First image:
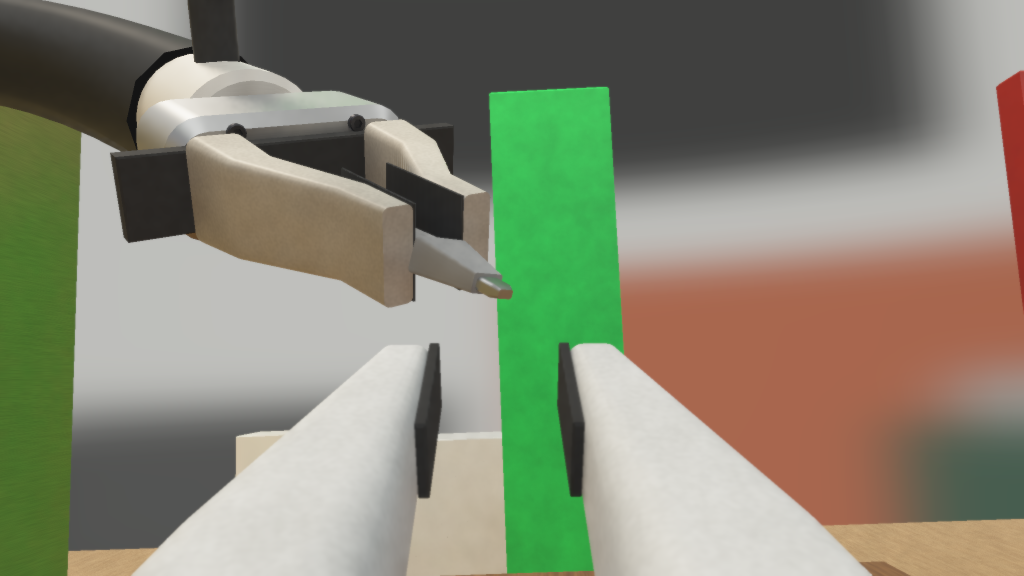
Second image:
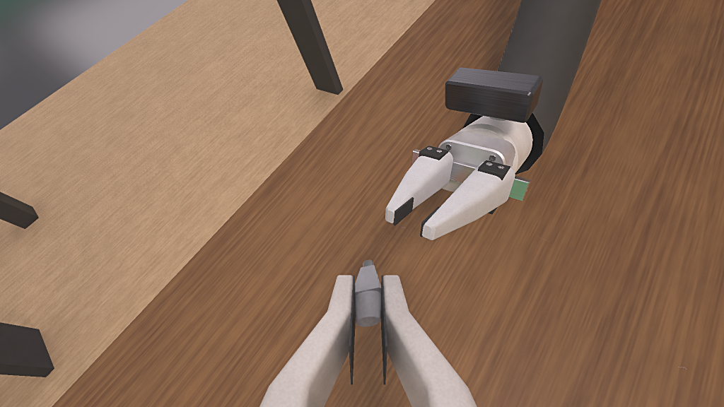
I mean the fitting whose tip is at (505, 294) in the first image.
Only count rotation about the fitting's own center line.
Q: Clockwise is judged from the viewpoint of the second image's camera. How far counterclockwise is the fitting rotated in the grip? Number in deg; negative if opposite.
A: 15
